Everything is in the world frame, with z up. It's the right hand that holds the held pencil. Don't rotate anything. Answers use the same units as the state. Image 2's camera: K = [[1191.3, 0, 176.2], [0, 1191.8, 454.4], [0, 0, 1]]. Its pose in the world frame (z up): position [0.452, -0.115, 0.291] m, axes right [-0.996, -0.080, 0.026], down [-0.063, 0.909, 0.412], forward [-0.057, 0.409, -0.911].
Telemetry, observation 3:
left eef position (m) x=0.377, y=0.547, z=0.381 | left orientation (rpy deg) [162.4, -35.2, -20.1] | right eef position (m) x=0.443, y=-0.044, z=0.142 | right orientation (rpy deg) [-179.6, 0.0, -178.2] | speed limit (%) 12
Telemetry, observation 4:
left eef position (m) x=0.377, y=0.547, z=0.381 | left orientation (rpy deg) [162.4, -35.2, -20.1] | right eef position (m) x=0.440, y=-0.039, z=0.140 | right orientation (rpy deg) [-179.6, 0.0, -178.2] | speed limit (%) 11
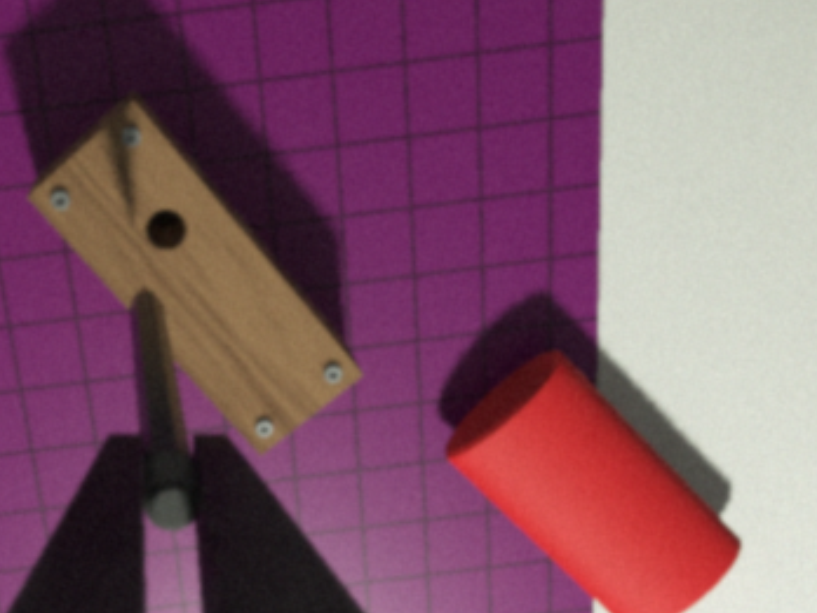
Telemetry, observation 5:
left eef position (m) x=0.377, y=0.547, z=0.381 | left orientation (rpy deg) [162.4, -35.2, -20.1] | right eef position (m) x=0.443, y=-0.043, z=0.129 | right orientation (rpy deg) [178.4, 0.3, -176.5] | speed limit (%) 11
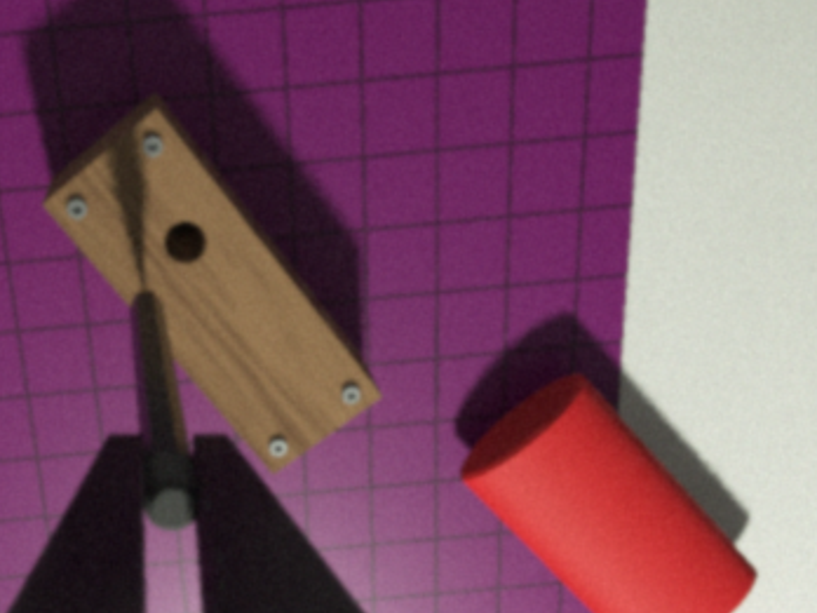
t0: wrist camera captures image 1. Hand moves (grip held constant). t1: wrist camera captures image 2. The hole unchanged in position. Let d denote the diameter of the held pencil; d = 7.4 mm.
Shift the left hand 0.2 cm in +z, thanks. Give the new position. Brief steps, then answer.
Now at x=0.377, y=0.547, z=0.381
Move by x=0.000, y=0.000, z=0.002
x: 0.377 + 0.000 = 0.377
y: 0.547 + 0.000 = 0.547
z: 0.381 + 0.002 = 0.383
=> x=0.377, y=0.547, z=0.383
